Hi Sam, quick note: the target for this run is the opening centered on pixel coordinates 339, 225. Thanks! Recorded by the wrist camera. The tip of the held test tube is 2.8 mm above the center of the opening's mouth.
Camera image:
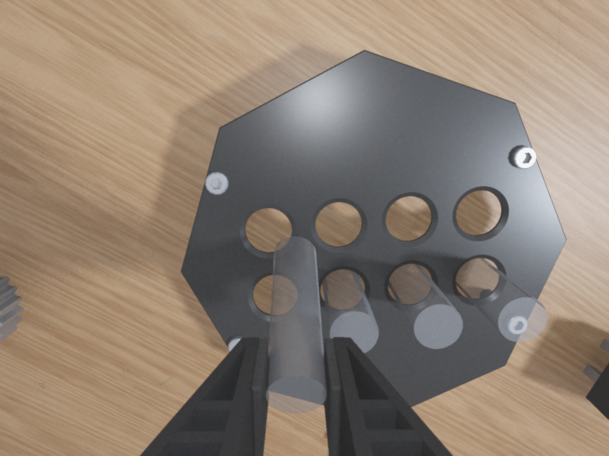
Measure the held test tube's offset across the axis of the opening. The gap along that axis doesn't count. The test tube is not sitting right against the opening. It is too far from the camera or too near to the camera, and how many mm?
Too far from the camera, by 5 mm.
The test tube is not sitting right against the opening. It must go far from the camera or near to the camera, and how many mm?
Near to the camera, by 5 mm.
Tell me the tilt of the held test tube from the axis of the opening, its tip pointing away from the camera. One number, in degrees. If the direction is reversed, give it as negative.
-18.7
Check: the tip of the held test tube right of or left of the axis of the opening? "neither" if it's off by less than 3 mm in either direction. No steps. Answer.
left
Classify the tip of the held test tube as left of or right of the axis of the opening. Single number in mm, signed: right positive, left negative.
-14
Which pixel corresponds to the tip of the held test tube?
(295, 251)
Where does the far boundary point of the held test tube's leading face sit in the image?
(298, 266)
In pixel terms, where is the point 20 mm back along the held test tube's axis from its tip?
(295, 298)
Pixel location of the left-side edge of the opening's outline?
(315, 229)
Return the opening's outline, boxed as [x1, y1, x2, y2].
[315, 203, 362, 248]
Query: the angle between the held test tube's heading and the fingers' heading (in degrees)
18.8
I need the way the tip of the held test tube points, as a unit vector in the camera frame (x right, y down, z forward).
[-0.02, -0.55, 0.83]
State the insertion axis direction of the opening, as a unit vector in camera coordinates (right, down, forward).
[-0.02, -0.25, 0.97]
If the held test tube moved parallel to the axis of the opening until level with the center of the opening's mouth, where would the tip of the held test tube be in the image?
(295, 248)
